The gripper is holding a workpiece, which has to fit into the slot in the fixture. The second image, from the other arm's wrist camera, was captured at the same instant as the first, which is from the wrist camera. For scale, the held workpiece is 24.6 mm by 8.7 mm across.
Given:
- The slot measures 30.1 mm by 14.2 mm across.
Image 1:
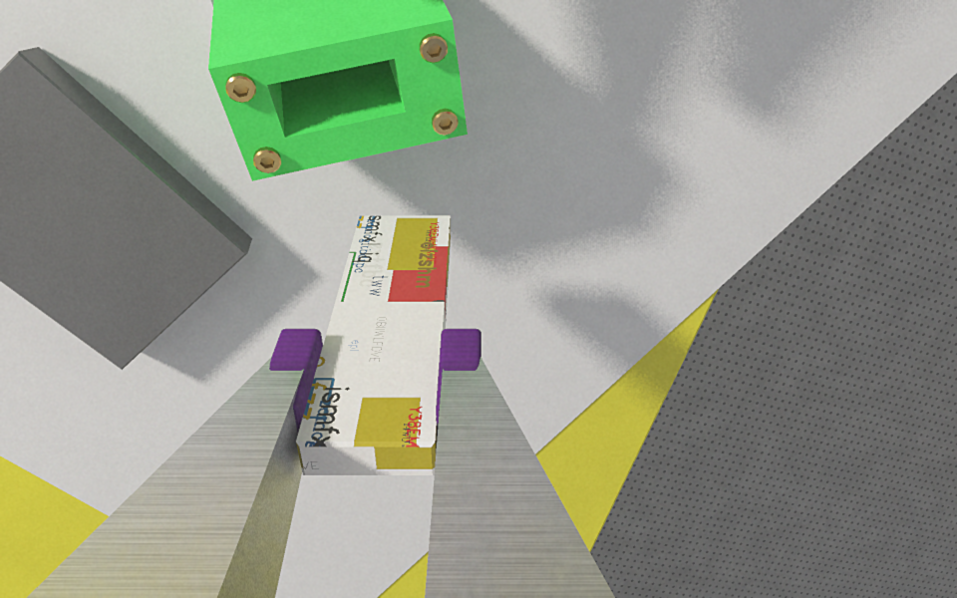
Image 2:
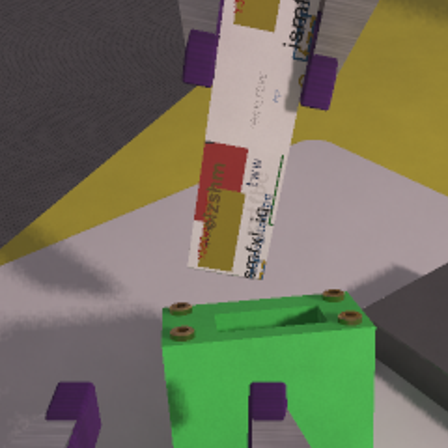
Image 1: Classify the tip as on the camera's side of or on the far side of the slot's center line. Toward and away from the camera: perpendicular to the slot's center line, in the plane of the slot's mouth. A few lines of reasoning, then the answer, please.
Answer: Image 1: tip at (405, 228), slot at (338, 98)
Image 2: tip at (225, 269), slot at (269, 318)
Let g be the gap along the axis, d the offset away from image 1's camera, and s the offset to the right in image 1
s ≈ 9.2 mm
In image 1 it looks 36.6 mm out along the axis: 0.46 g + 0.89 d - 0.05 s = 36.6
In image 2 it looks 16.6 mm out along the axis: 0.94 g + 0.35 d - 0.04 s = 16.6
Solving: g = 3.2 mm, d = 40.0 mm
So: far side

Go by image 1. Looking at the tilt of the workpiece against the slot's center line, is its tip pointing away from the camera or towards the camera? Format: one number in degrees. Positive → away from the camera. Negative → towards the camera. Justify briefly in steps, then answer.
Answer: Tip at (405, 228)
50 mm back along its center line: (387, 340)
If it were straight, that would be at (440, 360)
The difference has a component of 25.3 px towards the camera
At about 3.04 px/mm, that's 25.3 / 3.04 = 8.3 mm
Its back end leans asin(8.3 / 50) = 10° that way, so its tip points away from the camera
So: 10

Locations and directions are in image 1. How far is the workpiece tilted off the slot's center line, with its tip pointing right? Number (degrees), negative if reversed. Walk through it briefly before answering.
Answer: Tip at (405, 228)
50 mm back along its center line: (387, 340)
If it were straight, that would be at (440, 360)
The difference has a component of 47.1 px left
At about 4.5 px/mm, that's 47.1 / 4.5 = 10.5 mm
Its back end leans asin(10.5 / 50) = 12° that way, so its tip points right
So: 12

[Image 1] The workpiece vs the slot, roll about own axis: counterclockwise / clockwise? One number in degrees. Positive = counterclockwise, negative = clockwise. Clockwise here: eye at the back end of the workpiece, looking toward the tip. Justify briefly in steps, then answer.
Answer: Across its tip, its midline runs from (363, 228) to (448, 228)
Matched to the slot, that would run from (364, 233) to (447, 224)
So it's rolled about 7° clockwise
So: -7
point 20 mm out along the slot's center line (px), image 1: (346, 141)
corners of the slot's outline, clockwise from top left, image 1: (267, 84), (394, 58), (405, 112), (284, 137)
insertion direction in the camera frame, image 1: [-0.23, -0.67, 0.71]
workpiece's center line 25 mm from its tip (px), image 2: (237, 197)
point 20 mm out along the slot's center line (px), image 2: (266, 247)
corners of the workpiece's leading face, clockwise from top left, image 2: (191, 259), (260, 270), (260, 280), (189, 268)
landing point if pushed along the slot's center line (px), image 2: (226, 279)
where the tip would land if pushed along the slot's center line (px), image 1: (404, 221)
